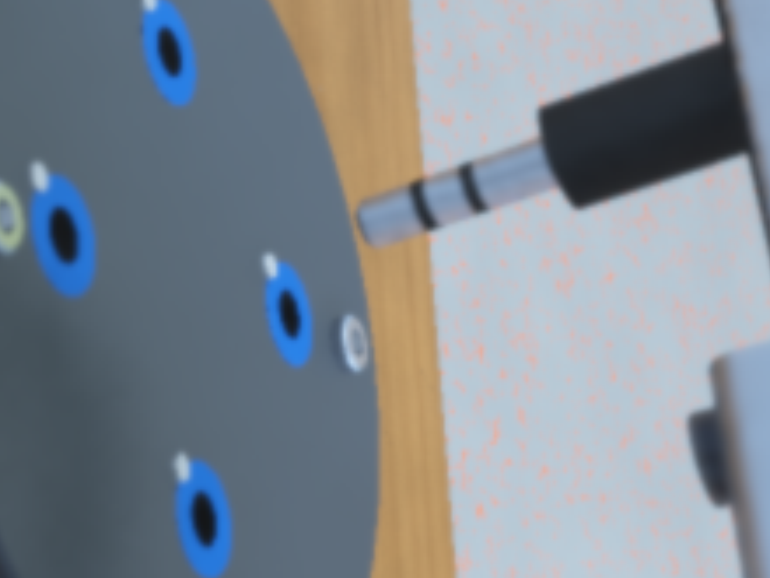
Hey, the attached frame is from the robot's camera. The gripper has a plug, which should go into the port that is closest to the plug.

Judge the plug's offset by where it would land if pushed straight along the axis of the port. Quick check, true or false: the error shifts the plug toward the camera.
False
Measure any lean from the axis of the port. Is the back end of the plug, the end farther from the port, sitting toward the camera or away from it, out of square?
Away from it
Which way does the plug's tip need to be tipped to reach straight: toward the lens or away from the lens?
Away from the lens, by 4°.
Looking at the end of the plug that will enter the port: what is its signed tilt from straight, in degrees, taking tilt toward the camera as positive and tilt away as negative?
4°
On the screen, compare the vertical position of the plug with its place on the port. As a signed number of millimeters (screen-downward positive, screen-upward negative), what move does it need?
-3.5 mm
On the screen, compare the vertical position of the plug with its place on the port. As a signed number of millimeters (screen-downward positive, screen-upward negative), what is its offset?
+3.5 mm
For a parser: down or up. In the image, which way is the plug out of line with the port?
down
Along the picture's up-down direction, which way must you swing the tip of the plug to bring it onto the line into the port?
Upward
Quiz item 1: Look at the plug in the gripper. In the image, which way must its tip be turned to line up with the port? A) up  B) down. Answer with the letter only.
A
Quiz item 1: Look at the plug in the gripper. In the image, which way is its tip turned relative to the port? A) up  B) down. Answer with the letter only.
B
